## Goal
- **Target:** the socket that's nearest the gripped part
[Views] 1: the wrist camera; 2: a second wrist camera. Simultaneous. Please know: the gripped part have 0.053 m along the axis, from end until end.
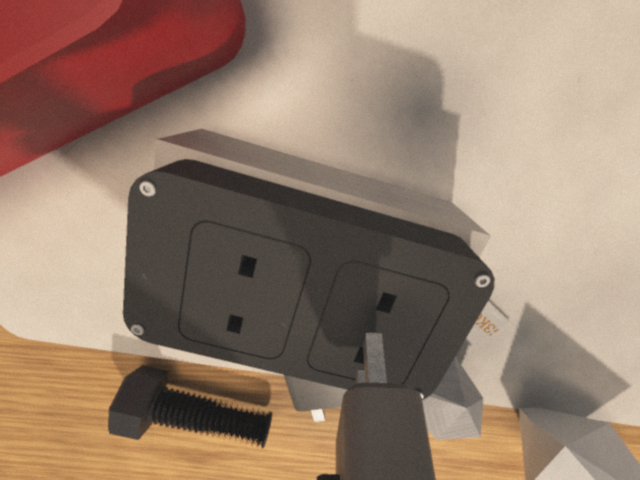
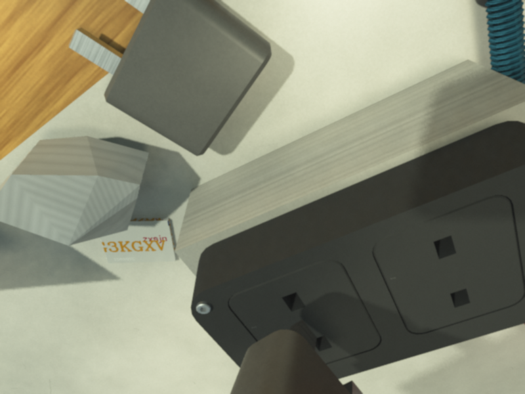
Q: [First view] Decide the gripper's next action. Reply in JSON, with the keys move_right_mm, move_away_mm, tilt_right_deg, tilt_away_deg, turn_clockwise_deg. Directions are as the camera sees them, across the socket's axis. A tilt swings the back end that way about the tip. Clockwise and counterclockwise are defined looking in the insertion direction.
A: {"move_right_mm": 3.4, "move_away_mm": 2.0, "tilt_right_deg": 5, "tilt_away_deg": -21, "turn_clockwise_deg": 15}
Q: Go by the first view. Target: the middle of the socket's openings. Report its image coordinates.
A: [374, 330]
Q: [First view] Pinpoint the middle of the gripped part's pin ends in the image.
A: [367, 356]
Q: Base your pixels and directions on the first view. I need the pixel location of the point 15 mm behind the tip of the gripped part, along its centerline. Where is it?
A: [371, 413]
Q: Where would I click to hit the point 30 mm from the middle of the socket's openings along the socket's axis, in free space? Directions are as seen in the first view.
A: [389, 411]
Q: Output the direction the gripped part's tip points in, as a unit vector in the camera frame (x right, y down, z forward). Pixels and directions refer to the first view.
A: [0.04, -0.71, 0.70]
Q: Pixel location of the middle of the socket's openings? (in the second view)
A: [308, 323]
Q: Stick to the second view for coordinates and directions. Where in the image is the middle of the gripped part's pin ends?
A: [328, 360]
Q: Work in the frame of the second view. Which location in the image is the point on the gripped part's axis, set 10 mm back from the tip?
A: [326, 388]
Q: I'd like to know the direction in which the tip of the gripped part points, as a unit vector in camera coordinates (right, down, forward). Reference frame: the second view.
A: [0.22, -0.27, 0.94]
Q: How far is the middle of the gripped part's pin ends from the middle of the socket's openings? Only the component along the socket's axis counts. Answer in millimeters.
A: 13.3 mm
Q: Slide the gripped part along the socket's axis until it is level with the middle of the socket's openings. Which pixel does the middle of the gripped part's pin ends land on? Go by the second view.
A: [320, 320]
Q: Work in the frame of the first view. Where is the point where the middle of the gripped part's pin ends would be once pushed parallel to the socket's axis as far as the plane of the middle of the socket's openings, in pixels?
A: [363, 326]
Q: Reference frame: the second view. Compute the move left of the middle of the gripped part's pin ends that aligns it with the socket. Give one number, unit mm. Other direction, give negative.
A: 3.9
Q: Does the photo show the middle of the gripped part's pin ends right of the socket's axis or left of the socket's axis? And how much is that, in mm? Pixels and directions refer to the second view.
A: 3.9 mm right
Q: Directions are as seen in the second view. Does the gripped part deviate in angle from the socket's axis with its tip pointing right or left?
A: Right
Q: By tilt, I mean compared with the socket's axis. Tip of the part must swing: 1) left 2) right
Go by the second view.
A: 1
